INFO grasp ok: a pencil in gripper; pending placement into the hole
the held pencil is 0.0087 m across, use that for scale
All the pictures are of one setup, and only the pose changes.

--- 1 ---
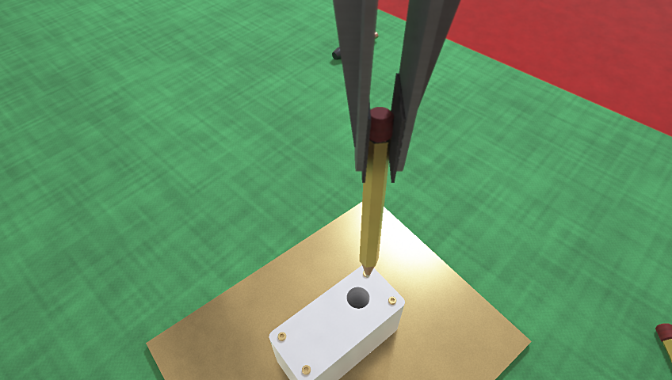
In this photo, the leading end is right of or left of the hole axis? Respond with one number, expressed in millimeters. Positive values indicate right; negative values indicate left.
3.6
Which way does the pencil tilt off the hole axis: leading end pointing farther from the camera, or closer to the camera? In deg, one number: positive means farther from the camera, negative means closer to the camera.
-5.5
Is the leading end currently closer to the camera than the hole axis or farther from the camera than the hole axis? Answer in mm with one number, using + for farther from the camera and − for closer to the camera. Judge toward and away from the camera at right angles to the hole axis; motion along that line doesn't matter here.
-2.3
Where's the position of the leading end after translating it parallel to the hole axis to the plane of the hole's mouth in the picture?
[364, 302]
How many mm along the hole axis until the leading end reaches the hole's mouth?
27.5 mm

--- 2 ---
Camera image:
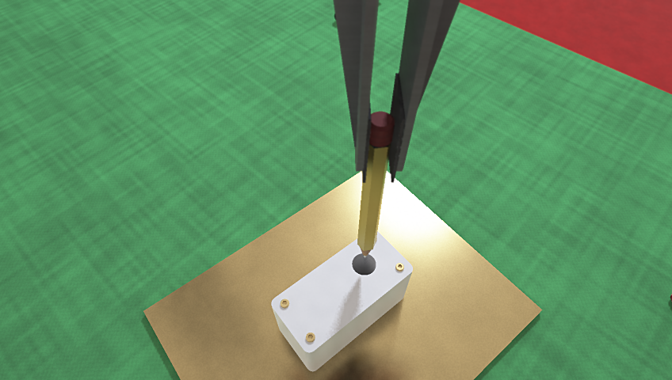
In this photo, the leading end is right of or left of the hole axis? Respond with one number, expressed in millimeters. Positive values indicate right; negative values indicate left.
0.0
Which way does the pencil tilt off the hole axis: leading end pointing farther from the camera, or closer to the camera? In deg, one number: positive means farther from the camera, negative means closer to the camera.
0.0
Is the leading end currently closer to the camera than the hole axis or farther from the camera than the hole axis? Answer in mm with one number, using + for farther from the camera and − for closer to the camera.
0.0
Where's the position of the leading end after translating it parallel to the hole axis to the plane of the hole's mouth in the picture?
[364, 264]
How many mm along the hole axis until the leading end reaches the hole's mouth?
7.8 mm

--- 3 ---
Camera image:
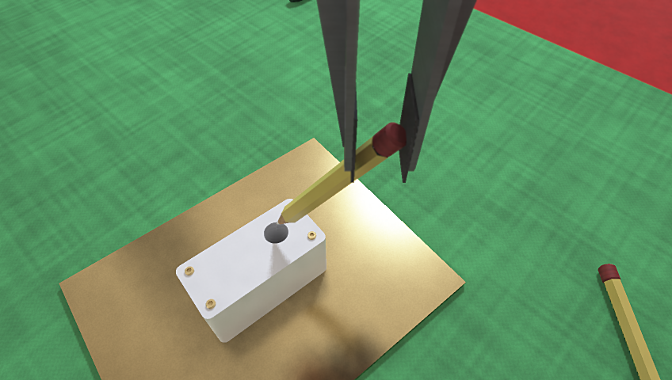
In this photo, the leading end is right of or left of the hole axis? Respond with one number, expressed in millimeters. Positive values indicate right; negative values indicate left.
1.5
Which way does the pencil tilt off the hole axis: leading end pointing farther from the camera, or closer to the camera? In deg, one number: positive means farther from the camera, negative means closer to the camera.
18.9
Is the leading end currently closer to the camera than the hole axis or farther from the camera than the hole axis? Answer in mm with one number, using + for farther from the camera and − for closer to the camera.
0.7
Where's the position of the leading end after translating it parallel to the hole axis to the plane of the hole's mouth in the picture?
[278, 230]
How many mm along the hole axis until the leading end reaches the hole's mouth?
6.3 mm
